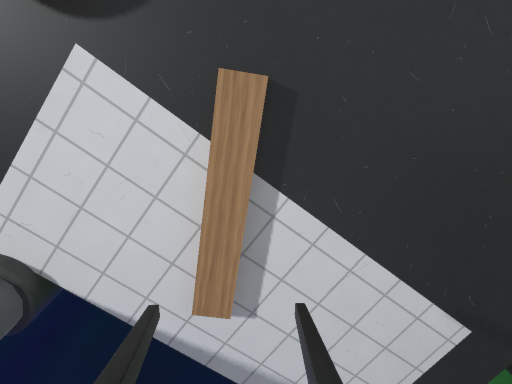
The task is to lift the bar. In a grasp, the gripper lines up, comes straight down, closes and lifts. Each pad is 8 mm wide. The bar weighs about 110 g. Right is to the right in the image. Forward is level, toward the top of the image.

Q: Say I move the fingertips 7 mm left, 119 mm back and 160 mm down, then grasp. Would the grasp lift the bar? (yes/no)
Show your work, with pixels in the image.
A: Open fingertips: (205, 302) and (262, 302)
Their height above the table: 6 mm
Way in: a finger hits the bar at (203, 308).
Answer: no
